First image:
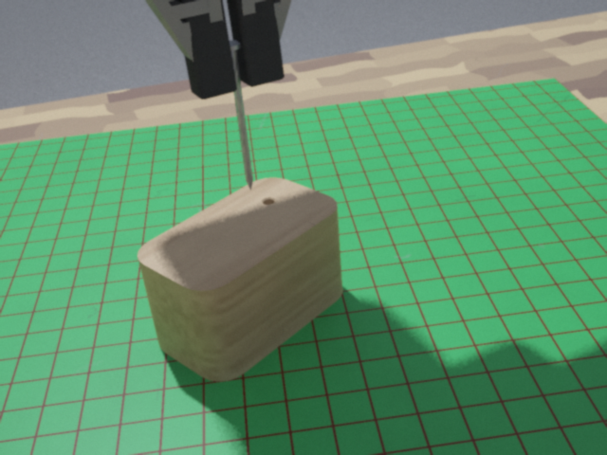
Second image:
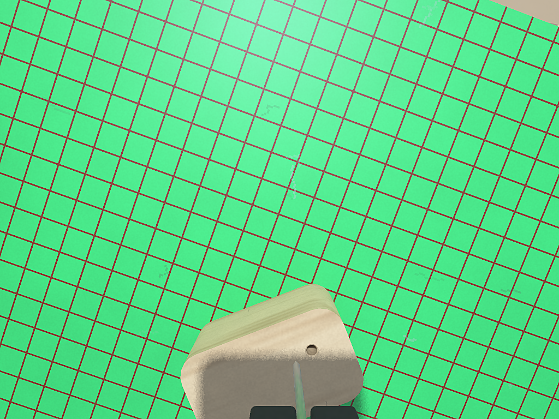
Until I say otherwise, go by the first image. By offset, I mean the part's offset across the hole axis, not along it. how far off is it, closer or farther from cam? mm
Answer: closer, 2.4 mm

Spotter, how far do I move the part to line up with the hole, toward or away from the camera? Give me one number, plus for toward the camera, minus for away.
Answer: -2.4 mm

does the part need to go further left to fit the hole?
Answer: no
